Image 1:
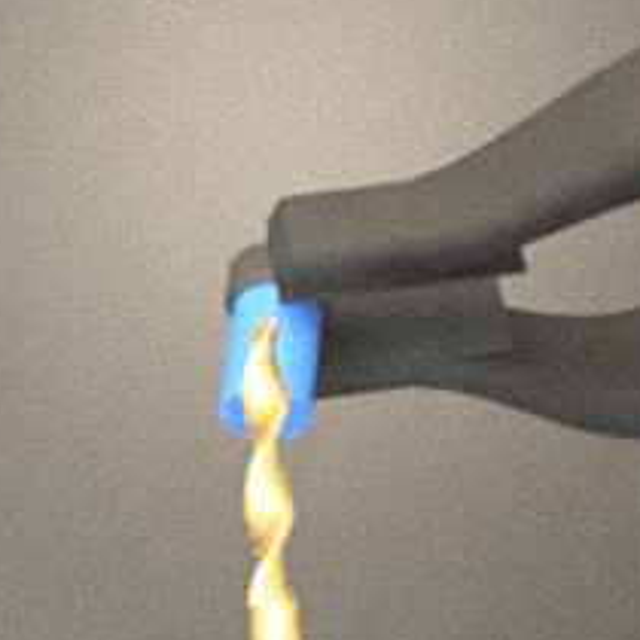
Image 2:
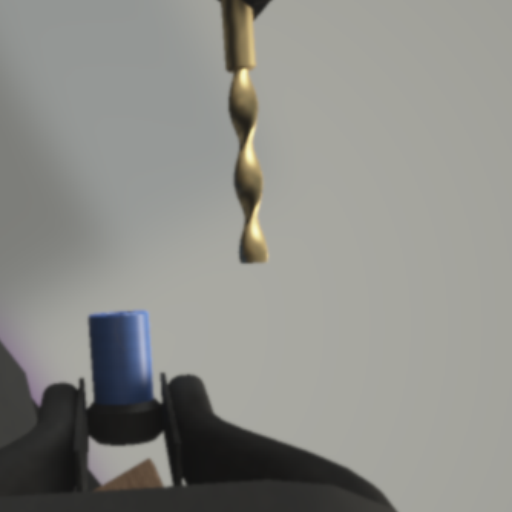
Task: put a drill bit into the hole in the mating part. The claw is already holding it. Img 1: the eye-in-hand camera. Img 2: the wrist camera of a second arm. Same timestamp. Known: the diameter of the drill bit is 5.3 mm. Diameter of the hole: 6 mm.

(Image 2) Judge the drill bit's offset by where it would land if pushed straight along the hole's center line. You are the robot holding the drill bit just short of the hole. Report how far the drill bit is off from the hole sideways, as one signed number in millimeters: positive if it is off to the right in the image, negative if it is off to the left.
+25.7 mm

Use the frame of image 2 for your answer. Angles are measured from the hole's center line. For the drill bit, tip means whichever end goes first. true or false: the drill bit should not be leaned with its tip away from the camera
true

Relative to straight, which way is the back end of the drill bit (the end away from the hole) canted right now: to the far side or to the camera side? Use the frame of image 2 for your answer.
Camera side
